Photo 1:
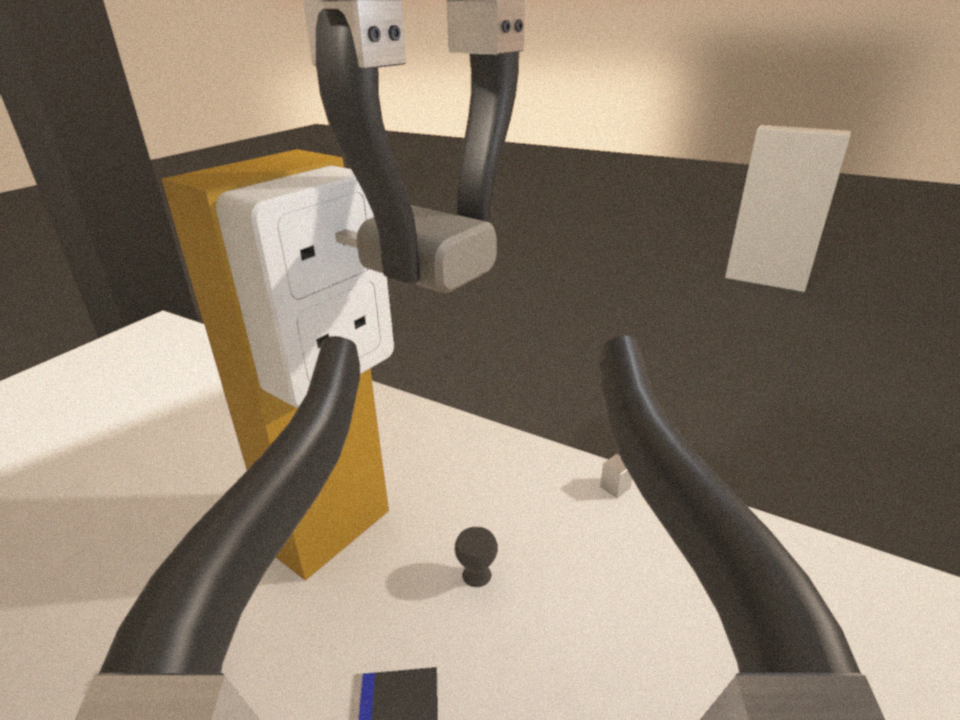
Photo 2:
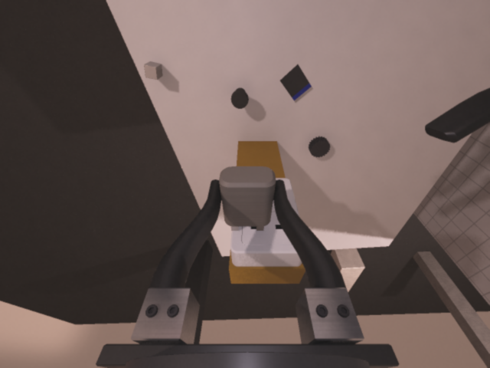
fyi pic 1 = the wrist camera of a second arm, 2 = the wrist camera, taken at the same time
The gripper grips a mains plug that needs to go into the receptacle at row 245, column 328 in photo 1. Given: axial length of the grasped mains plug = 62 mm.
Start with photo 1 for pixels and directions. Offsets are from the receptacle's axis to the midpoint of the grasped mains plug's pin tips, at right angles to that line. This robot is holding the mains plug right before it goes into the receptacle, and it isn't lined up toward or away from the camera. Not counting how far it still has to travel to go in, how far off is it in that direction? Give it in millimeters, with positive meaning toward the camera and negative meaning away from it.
-14.4 mm
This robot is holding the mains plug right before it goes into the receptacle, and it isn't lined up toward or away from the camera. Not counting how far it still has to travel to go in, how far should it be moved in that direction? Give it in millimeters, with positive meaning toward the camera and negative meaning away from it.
+14.4 mm
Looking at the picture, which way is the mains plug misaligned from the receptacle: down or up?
Up
